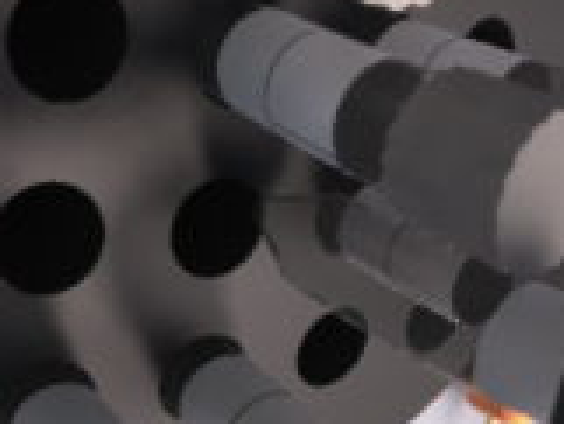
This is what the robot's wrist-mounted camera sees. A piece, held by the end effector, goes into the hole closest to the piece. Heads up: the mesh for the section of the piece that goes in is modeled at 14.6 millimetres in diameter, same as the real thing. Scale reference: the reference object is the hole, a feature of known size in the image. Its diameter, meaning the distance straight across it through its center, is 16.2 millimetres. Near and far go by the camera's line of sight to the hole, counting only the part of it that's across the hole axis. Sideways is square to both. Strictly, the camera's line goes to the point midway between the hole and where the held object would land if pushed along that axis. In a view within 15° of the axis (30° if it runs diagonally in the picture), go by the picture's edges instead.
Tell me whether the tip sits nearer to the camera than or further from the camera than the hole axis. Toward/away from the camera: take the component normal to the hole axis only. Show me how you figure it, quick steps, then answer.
Tip at (263, 208), hole at (218, 228)
Gap along the axis ≈ 1.5 mm
Pushed straight in, it lands at (257, 204)
Its miss has a component of 17.6 px further from the camera
Scale that way ≈ 5.24 px/mm
Offset = 17.6 / 5.24 = 3.4 mm
=> Further
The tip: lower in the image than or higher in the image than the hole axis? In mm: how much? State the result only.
6.3 mm higher
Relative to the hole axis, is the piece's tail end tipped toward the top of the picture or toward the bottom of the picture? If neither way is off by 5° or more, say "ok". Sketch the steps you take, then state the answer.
Tip at (263, 208)
50 mm back along its center line: (550, 356)
If it were straight, that would be at (548, 374)
The difference has a component of 15.9 px toward the top of the picture
At about 8.91 px/mm, that's 15.9 / 8.91 = 1.8 mm
Its tail end leans asin(1.8 / 50) = 2° that way, so its tip points toward the bottom of the picture
=> ok
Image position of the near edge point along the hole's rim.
(182, 202)
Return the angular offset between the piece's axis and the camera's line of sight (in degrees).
42
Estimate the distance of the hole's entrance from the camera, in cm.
12.6 cm
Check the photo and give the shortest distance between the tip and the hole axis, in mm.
7.1
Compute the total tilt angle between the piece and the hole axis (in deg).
3
